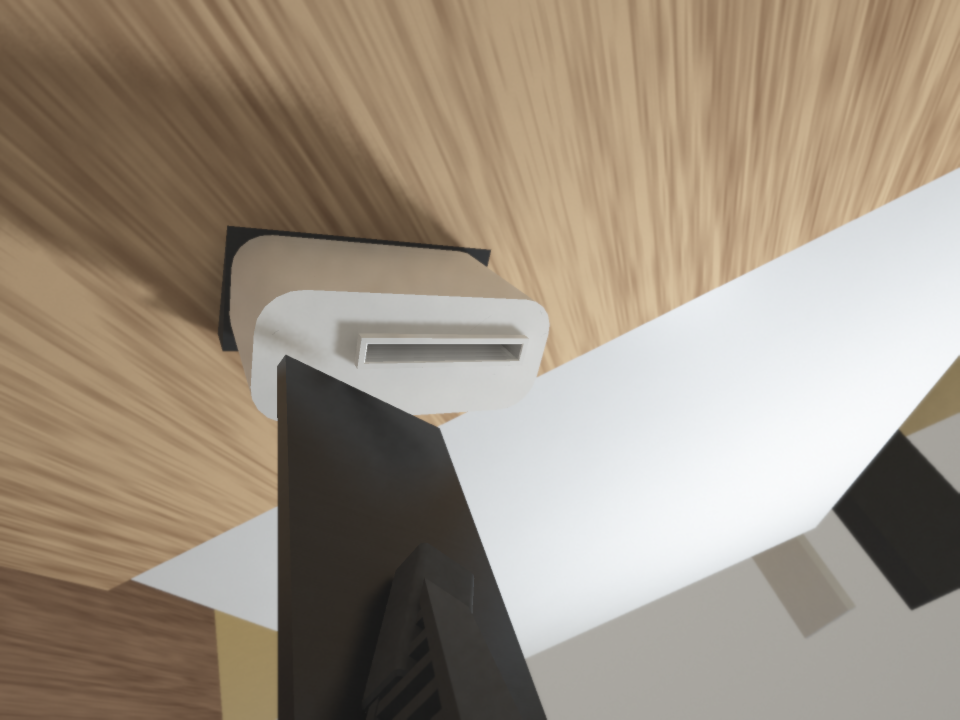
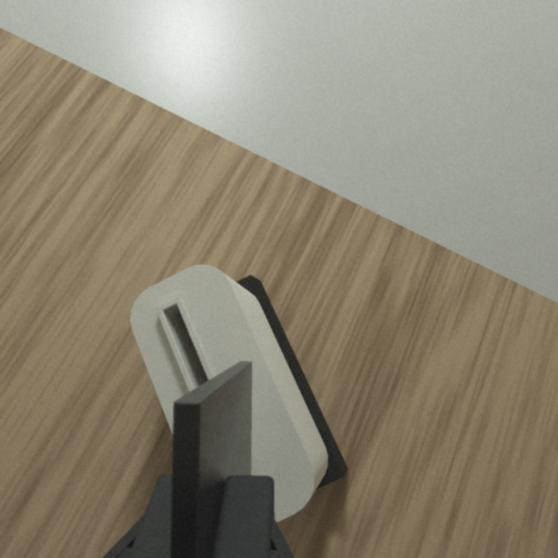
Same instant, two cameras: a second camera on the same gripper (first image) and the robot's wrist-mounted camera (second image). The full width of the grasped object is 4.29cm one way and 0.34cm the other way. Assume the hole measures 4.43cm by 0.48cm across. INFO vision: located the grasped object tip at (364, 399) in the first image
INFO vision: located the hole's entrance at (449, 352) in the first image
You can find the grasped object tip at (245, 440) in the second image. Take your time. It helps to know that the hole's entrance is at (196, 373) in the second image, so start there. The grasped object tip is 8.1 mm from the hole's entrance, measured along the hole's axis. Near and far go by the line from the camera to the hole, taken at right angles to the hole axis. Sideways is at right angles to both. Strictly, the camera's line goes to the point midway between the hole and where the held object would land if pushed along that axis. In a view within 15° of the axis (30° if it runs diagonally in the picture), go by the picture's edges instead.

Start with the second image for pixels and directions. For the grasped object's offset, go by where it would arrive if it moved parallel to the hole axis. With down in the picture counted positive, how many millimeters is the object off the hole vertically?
20 mm
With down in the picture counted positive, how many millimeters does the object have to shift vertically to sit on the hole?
-20 mm
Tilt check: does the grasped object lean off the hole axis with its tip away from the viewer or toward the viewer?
Away
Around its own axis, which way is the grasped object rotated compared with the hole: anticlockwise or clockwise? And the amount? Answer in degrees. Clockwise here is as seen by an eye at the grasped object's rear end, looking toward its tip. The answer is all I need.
26° clockwise
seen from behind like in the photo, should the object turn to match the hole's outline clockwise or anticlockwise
anticlockwise
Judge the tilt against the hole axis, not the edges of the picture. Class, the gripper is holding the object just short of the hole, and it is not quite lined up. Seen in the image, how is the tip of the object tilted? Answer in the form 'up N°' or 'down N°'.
up 7°
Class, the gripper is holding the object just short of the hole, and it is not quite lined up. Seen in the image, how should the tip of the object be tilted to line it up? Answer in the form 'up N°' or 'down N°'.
down 7°
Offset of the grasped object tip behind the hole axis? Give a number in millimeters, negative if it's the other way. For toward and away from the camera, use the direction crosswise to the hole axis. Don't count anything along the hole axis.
-15
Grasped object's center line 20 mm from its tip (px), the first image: (376, 454)
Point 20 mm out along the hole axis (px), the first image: (483, 390)
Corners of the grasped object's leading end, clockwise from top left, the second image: (240, 361), (252, 361), (250, 522), (238, 522)
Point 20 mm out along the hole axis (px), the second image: (171, 371)
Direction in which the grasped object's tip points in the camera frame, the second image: [0.03, 0.09, 1.00]
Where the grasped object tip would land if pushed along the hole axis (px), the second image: (252, 437)
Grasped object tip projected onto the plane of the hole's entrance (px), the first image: (355, 382)
